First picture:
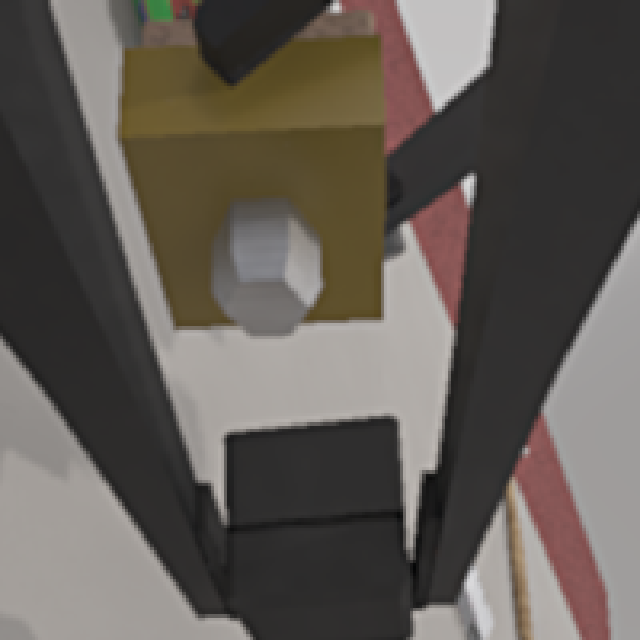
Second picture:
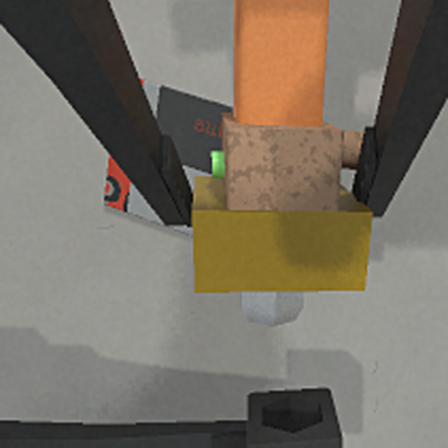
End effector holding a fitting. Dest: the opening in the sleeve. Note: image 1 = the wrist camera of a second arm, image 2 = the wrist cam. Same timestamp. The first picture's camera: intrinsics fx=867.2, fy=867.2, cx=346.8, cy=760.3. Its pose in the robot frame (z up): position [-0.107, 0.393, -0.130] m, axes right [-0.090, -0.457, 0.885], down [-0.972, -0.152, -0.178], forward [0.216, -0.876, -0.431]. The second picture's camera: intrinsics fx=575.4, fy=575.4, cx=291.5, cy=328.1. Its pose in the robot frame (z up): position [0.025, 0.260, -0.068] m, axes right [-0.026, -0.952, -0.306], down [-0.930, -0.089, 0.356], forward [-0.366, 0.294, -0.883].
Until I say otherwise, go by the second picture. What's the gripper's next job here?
Tilt the fitting's back end 5° to the left, pivoting on its tip. Roll it 4° clockwise, as seen from its back end. Move the fitting 4 mm to the right and 6 mm nearer to the camera. Then push it straight in.
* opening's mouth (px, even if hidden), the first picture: (319, 463)
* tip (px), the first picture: (266, 310)
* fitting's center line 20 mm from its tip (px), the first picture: (266, 196)
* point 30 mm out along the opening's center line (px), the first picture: (310, 273)
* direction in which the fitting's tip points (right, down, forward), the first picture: [0.03, 0.96, -0.27]
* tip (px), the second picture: (270, 315)
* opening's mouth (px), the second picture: (291, 413)
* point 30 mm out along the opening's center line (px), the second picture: (286, 290)
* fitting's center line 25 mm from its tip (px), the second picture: (273, 203)
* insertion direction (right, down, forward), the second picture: [0.04, 0.91, 0.41]
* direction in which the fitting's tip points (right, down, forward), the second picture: [-0.04, 0.91, 0.41]
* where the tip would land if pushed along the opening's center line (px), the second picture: (275, 401)
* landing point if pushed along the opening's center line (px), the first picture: (272, 454)
